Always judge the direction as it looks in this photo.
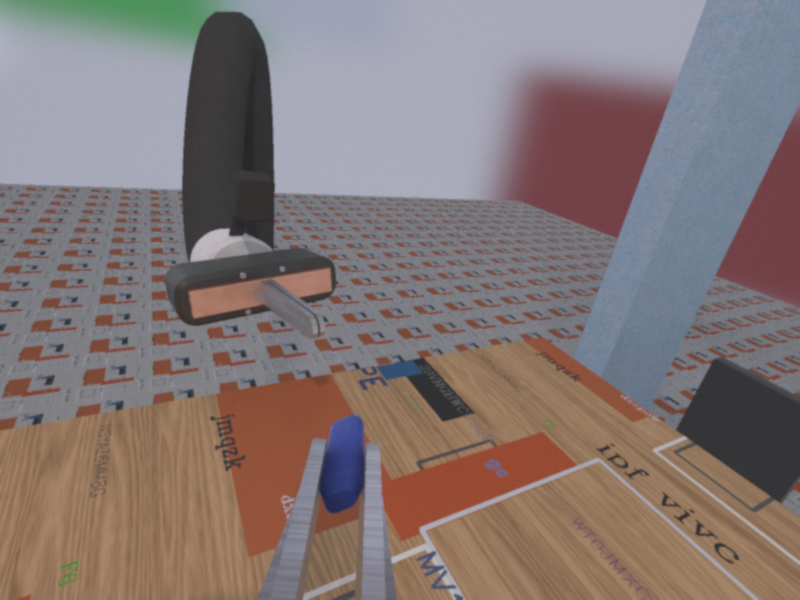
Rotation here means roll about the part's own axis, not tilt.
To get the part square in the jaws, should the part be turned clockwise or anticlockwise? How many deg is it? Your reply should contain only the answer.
clockwise, 29°
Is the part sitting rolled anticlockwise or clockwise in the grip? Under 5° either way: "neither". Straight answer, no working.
anticlockwise
